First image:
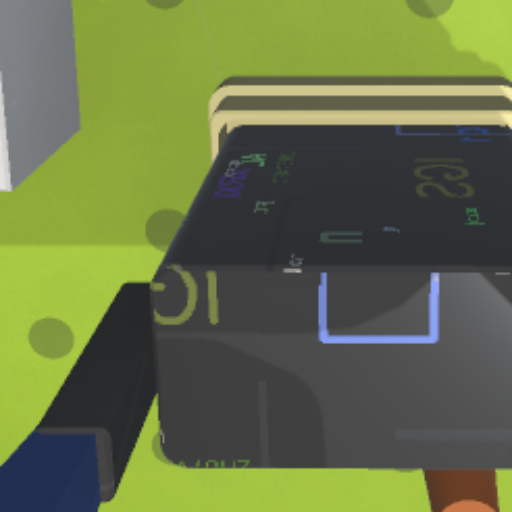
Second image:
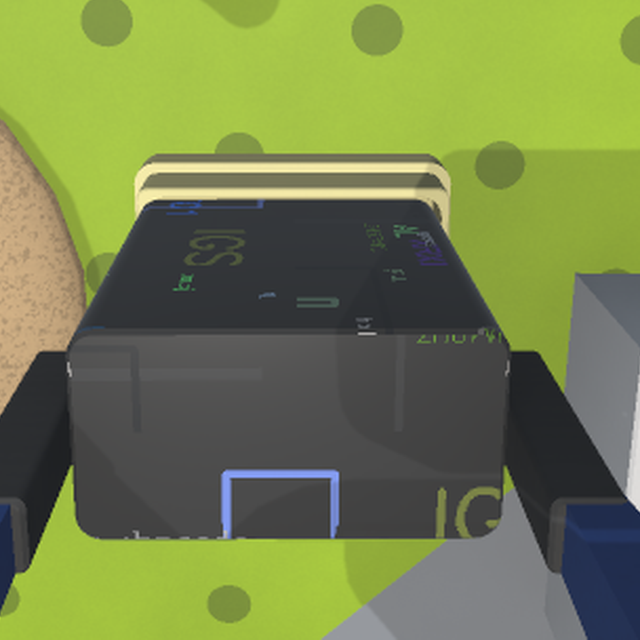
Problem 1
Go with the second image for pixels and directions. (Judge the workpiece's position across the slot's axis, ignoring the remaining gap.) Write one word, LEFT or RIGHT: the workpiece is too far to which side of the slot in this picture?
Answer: LEFT
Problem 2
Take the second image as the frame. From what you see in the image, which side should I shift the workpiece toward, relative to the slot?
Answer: The right
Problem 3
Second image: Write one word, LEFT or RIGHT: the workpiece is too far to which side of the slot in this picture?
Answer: LEFT
